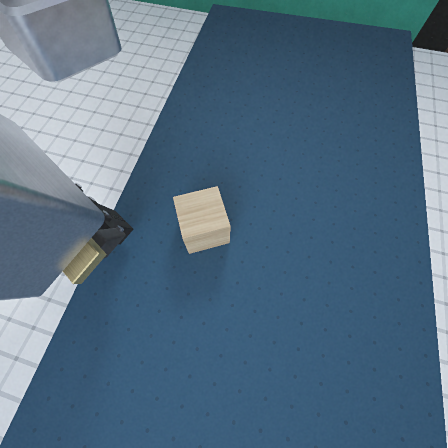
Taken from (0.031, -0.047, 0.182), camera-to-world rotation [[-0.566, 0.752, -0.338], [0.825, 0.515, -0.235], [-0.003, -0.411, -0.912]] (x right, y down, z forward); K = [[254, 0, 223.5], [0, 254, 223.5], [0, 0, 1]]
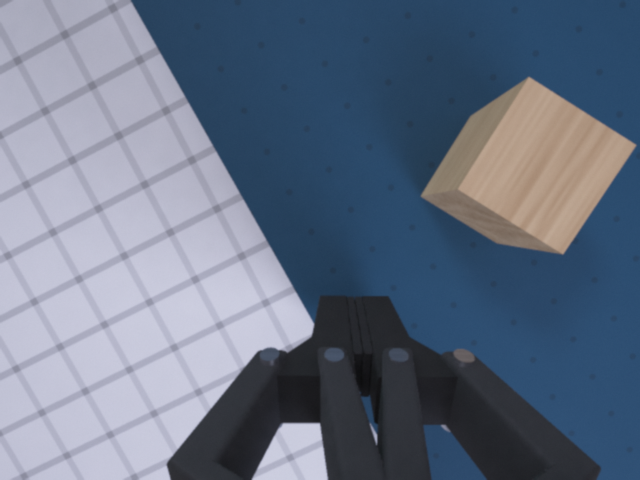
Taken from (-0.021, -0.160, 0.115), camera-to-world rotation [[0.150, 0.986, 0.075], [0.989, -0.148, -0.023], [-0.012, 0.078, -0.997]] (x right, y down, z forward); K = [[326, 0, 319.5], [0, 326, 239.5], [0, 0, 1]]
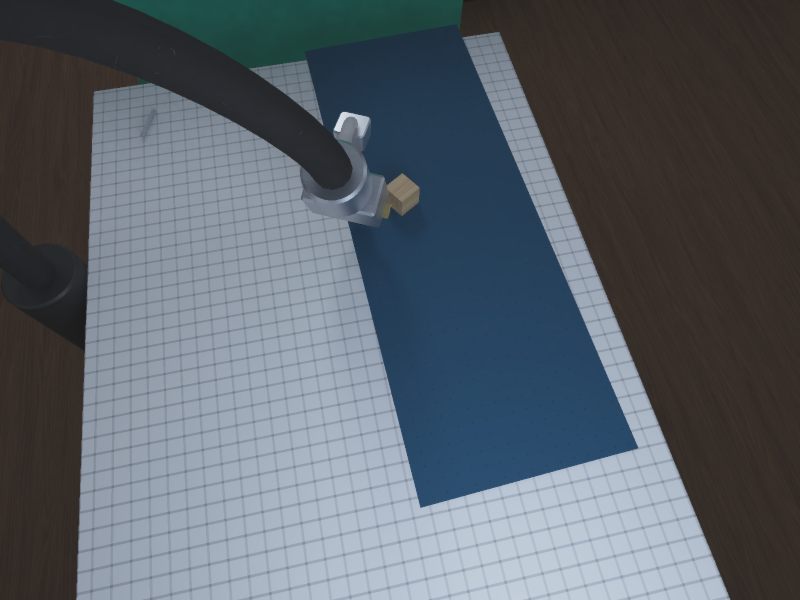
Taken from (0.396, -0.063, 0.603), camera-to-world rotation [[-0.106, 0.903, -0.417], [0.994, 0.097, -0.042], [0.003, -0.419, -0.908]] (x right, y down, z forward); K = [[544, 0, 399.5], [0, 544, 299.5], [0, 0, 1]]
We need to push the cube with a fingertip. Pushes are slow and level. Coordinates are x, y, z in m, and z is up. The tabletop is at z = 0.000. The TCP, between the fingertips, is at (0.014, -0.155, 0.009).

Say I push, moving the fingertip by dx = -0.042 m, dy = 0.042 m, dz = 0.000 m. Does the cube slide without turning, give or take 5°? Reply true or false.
false
